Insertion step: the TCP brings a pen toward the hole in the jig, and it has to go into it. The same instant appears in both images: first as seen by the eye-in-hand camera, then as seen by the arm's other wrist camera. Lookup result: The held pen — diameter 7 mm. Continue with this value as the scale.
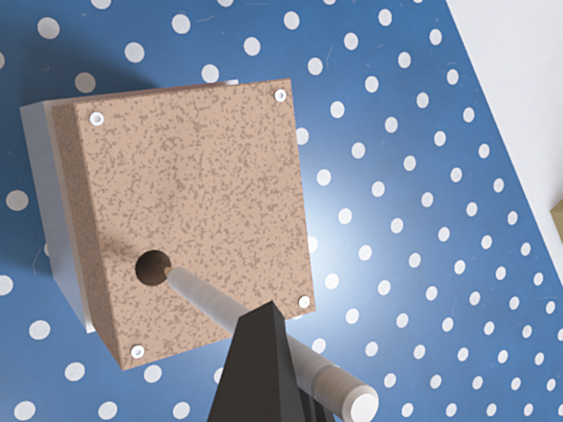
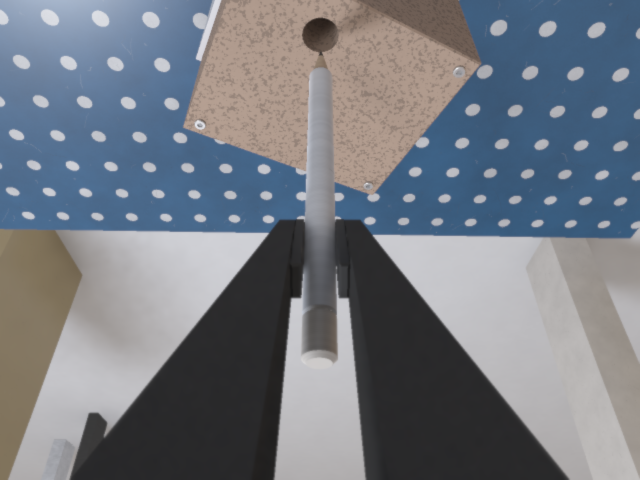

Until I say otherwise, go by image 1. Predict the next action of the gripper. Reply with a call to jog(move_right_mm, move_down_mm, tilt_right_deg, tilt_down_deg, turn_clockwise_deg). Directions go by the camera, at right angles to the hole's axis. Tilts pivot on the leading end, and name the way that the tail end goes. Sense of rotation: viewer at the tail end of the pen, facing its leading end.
jog(-1.6, 1.2, 0, 0, 0)
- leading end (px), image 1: [164, 268]
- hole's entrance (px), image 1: [153, 268]
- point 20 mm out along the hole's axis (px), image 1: [172, 282]
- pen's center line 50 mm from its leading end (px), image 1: [225, 311]
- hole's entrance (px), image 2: [320, 35]
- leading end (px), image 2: [320, 52]
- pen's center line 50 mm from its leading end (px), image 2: [320, 156]
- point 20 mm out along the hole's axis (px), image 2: [320, 69]
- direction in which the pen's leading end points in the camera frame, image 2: [0.00, -0.78, 0.63]
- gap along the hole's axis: 7 mm
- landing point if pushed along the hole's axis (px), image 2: [320, 41]
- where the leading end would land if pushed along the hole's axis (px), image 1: [158, 263]
